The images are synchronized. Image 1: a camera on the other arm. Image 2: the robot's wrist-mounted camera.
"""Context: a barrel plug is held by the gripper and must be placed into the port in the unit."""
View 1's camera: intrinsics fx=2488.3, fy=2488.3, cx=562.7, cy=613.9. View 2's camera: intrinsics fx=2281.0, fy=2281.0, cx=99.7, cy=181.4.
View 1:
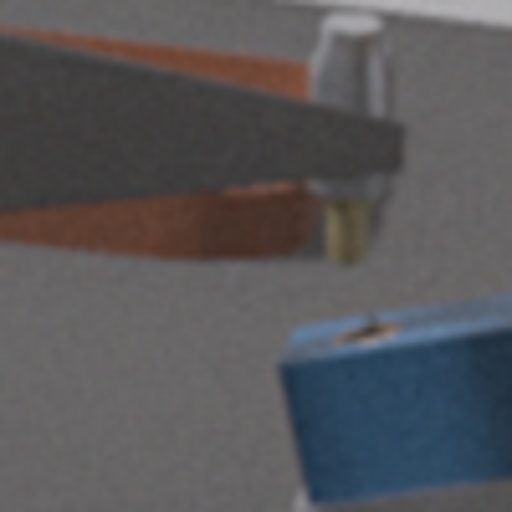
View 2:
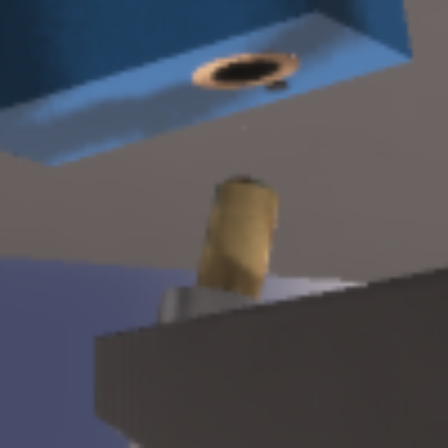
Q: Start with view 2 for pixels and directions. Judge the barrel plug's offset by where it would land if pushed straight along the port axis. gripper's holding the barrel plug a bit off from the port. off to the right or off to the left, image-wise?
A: to the left
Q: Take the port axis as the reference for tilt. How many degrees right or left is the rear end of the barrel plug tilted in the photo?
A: 19° left.
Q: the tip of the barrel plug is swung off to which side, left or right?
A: right
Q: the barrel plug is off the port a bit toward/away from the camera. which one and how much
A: toward, 2.6 mm
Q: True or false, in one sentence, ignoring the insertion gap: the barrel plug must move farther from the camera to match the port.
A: True, it must move farther from the camera.
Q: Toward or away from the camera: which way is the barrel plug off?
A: Toward the camera
